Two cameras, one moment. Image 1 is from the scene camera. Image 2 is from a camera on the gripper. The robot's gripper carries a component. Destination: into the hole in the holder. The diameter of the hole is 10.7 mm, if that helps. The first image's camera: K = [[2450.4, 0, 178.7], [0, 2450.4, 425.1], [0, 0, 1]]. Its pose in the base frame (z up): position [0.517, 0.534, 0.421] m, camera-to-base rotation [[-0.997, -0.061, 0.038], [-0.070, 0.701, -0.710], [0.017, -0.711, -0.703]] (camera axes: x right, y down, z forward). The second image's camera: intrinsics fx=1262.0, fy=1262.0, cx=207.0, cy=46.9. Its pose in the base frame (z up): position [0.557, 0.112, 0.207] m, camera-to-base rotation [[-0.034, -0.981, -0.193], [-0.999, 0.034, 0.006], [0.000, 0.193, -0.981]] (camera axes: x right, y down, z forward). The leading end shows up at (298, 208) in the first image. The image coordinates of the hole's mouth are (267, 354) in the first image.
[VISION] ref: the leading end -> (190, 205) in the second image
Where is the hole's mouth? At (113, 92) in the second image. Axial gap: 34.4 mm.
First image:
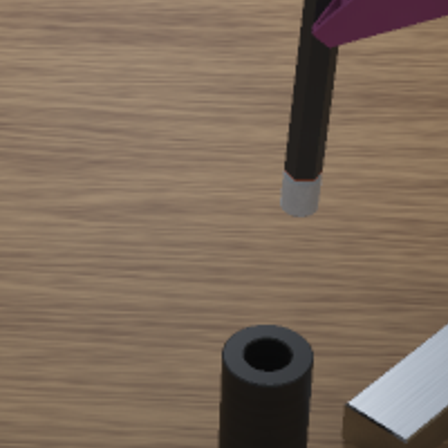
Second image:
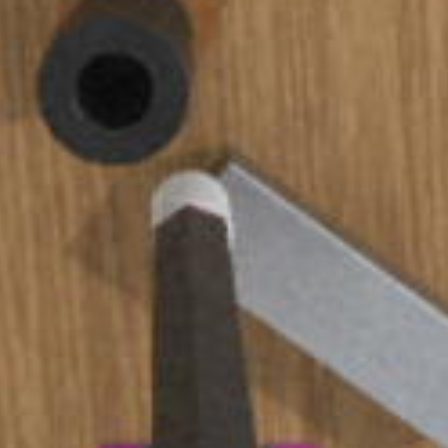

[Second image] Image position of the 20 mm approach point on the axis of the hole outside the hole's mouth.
(101, 131)
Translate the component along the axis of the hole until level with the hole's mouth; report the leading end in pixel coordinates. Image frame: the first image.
(290, 324)
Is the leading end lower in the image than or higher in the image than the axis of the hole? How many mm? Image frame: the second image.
4 mm lower
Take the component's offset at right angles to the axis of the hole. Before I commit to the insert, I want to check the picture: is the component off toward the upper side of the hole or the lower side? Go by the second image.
It's off toward the lower side in the picture.
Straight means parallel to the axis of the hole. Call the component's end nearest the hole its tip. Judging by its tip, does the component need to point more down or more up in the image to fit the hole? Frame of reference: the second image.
down
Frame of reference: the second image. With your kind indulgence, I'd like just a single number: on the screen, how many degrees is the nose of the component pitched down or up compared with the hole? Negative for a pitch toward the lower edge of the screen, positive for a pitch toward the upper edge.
+3°
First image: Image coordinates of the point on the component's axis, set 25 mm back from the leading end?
(310, 115)
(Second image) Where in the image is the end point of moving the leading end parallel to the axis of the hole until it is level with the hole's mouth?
(193, 124)
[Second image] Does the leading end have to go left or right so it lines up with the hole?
left
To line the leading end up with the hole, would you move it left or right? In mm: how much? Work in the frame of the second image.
11 mm left
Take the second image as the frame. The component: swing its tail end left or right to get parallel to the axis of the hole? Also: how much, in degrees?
2° left
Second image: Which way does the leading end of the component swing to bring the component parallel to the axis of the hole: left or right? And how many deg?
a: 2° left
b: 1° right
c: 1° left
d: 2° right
d
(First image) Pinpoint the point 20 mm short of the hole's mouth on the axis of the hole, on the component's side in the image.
(271, 288)
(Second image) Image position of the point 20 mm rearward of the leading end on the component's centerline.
(195, 281)
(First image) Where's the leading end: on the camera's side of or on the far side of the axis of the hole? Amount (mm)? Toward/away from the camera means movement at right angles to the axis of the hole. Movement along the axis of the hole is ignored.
11 mm to the far side
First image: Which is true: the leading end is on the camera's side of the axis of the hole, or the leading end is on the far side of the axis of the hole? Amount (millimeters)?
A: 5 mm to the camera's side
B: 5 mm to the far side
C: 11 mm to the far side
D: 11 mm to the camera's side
C
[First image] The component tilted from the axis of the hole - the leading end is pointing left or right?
left
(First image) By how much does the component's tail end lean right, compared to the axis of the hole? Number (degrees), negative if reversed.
3
